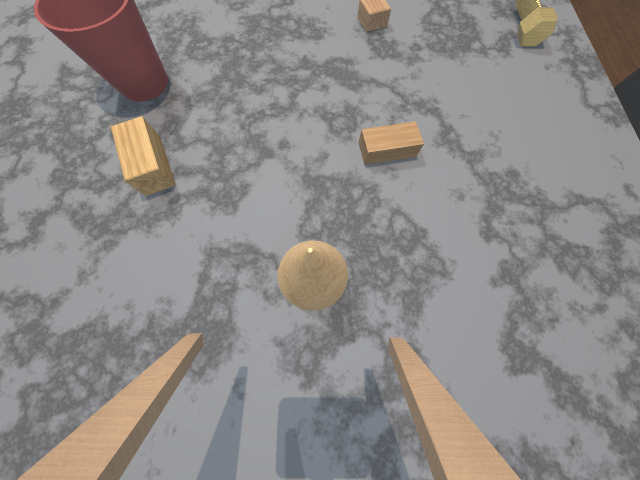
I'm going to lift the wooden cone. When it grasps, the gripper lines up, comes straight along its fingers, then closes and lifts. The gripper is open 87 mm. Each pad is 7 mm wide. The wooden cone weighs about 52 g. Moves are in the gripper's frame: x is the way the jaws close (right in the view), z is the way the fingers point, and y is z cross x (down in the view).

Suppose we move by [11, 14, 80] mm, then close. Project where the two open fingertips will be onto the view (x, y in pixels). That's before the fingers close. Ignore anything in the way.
[264, 285] and [374, 288]

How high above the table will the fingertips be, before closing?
22 mm

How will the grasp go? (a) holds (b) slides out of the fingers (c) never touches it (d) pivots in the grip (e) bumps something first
b

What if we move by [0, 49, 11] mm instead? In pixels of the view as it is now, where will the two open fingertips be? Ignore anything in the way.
[221, 397] and [375, 400]
